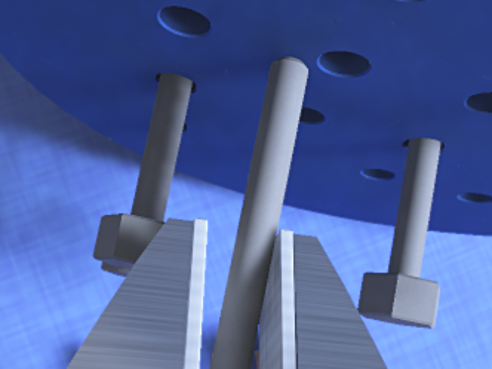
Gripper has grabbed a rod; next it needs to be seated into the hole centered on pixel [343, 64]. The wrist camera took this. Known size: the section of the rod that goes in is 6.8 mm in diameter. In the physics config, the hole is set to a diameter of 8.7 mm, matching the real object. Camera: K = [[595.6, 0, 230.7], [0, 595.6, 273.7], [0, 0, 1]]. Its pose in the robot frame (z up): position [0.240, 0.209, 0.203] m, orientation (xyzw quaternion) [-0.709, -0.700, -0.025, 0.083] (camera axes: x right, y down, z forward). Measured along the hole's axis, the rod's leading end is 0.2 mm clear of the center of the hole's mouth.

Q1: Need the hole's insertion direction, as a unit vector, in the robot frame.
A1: [-0.98, 0.21, 0.00]
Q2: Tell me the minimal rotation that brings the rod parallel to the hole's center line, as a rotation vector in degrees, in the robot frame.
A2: [0, -1, 0]
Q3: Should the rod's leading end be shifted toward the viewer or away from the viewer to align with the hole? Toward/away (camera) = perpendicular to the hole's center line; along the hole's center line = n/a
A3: toward
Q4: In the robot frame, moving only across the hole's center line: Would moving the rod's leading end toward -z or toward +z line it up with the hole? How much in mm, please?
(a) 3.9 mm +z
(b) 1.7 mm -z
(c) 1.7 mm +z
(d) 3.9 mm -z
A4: a
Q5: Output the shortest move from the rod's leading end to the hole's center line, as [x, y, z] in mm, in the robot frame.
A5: [1.8, 8.3, 3.9]
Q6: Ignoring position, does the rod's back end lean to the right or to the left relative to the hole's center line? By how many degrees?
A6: 0°
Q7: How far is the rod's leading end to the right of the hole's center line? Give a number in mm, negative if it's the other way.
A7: -9.1
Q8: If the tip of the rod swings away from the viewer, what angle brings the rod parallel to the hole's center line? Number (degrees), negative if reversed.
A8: 1
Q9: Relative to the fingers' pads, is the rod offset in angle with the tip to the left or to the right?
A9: right
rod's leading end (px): [290, 63]
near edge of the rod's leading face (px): [291, 57]
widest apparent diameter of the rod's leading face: 27 px
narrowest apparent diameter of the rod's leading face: 12 px
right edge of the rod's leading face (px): [303, 65]
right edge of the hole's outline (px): [368, 68]
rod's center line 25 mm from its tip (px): [263, 200]
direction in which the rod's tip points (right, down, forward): [0.20, -0.98, 0.09]
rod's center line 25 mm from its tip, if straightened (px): [264, 199]
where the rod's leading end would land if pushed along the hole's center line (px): [290, 62]
